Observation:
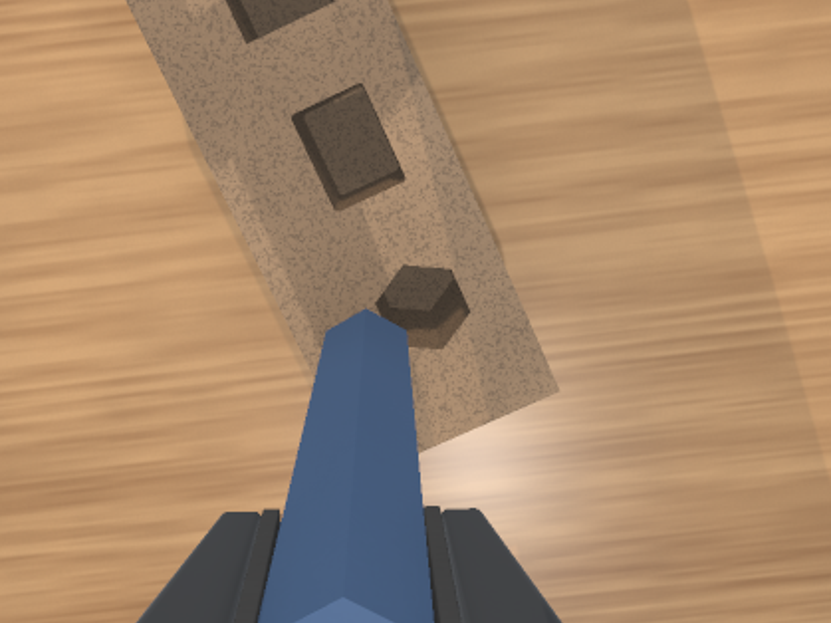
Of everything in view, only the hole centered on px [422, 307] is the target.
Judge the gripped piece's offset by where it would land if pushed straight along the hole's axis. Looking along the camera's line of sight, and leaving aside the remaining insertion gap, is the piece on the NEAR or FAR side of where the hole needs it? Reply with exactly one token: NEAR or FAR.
FAR
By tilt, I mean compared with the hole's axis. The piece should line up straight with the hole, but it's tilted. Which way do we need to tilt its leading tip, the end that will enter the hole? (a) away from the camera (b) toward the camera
a
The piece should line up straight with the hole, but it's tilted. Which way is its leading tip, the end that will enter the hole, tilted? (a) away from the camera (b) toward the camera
b
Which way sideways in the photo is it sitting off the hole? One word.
left
